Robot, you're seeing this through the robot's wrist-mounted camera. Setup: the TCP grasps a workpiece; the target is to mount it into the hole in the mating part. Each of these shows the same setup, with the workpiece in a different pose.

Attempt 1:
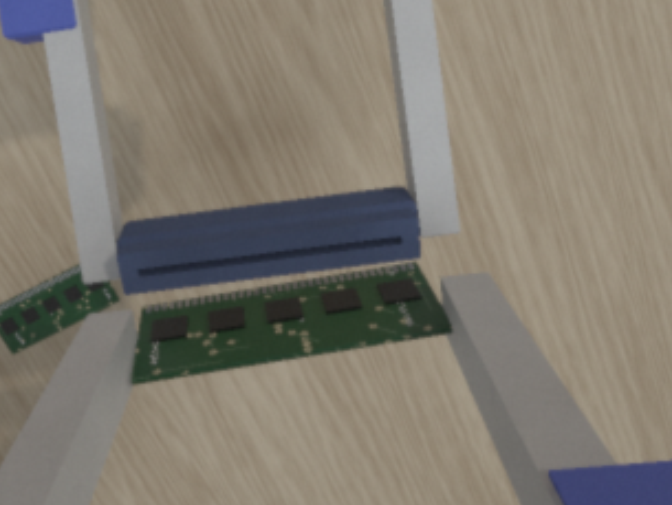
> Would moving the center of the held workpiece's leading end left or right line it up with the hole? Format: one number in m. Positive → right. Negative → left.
-0.0022
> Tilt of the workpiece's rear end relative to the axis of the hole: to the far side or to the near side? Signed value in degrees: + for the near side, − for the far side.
-3
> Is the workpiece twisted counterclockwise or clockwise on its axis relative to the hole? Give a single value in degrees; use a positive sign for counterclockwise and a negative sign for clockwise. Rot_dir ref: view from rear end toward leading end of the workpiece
1
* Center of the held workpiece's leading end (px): [279, 286]
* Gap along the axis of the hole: 0.0123 m

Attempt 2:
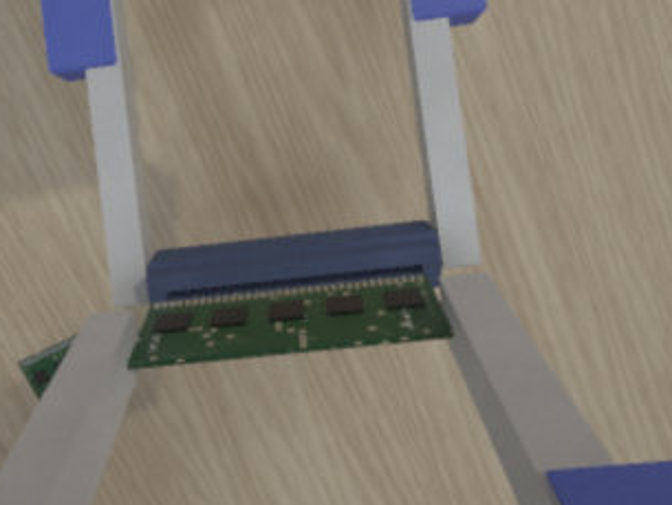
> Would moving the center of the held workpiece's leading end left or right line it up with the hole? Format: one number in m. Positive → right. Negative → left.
0.0015
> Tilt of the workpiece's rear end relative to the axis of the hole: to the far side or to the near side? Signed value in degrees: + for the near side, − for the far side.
-4
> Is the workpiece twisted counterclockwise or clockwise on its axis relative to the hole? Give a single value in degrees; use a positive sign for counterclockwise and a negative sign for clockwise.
0
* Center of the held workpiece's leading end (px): [287, 291]
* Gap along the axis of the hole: 0.0160 m

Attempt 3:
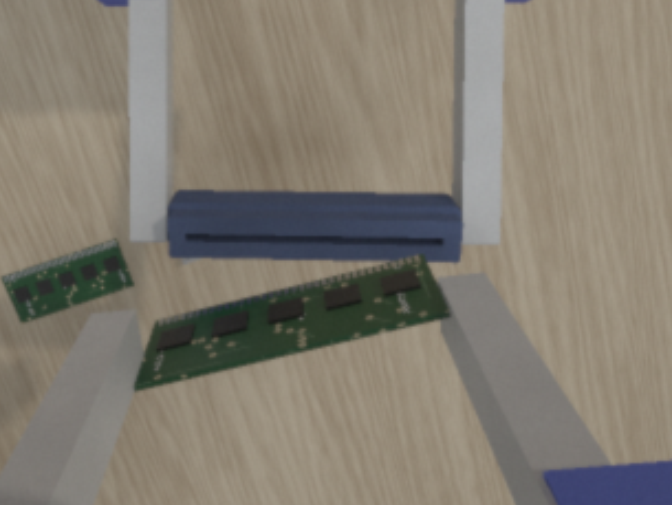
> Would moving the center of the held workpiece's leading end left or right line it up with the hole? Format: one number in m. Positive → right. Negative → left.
0.0079
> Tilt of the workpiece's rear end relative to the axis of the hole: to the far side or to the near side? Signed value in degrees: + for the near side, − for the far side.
-1
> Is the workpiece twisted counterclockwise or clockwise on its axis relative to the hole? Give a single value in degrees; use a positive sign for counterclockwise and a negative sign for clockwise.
16
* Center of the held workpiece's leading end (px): [287, 290]
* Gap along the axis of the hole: 0.0202 m

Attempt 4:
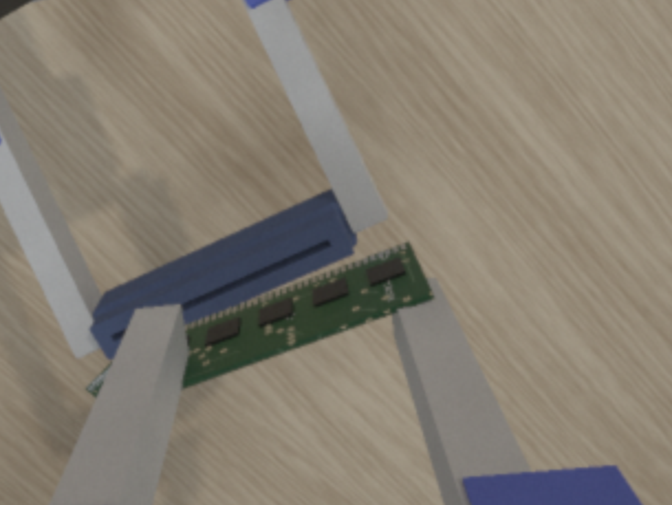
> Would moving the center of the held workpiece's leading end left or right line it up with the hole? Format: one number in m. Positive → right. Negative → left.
-0.0167
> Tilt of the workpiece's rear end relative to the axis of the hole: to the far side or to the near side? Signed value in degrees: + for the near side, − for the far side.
2
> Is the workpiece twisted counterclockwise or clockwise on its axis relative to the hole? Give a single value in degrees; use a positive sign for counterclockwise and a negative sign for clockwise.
-4
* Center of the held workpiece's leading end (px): [278, 292]
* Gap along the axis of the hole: 0.0218 m

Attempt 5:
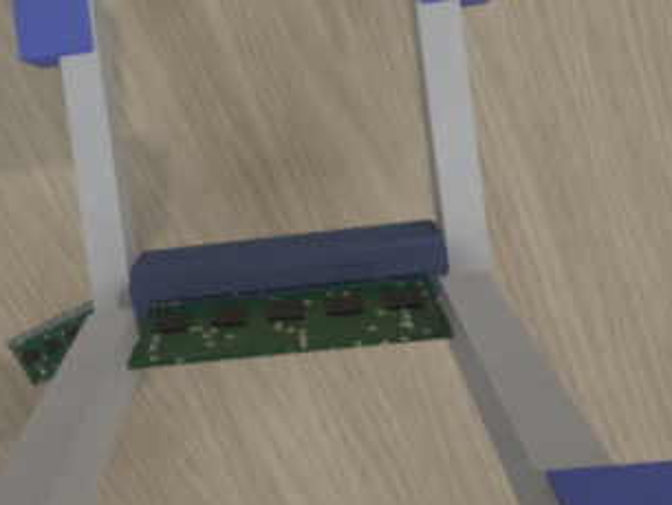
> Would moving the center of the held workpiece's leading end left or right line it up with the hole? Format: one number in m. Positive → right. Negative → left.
0.0000
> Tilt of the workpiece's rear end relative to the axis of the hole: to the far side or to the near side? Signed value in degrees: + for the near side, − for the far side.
0
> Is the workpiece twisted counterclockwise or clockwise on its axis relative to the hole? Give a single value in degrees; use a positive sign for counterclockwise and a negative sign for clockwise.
0
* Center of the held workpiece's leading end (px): [287, 291]
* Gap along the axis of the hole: 0.0001 m

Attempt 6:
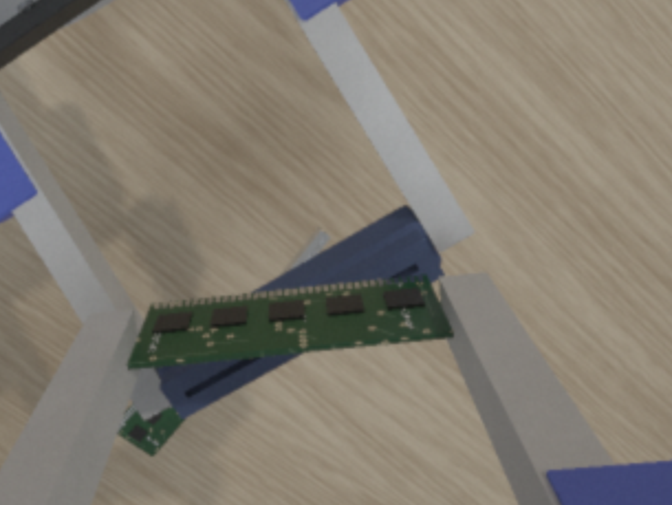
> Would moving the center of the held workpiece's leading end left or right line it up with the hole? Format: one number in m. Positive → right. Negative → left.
0.0014
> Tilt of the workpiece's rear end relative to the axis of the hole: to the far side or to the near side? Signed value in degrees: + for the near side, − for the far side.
3
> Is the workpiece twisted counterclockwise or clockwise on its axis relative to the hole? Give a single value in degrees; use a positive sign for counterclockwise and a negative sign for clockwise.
-24
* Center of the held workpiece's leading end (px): [287, 291]
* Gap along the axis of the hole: 0.0025 m

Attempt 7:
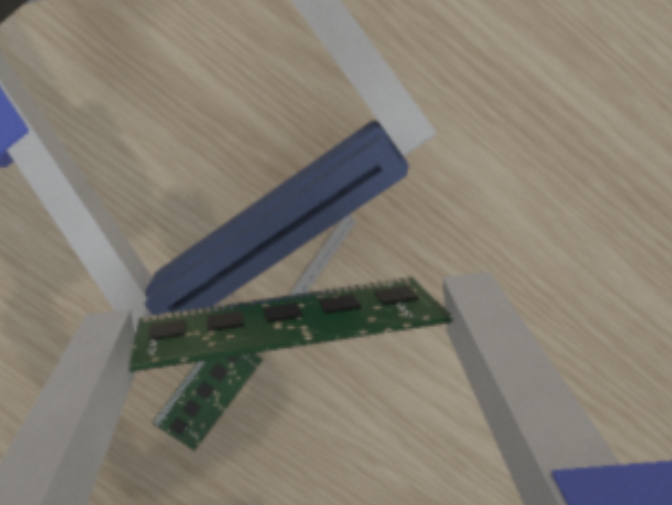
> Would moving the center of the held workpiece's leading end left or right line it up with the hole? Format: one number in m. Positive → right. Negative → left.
-0.0030
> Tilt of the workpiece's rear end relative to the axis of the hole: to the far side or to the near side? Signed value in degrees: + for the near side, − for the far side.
6
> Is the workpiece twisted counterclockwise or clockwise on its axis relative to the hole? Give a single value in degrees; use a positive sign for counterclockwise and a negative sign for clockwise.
-29
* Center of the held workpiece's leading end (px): [276, 299]
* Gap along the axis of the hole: 0.0167 m
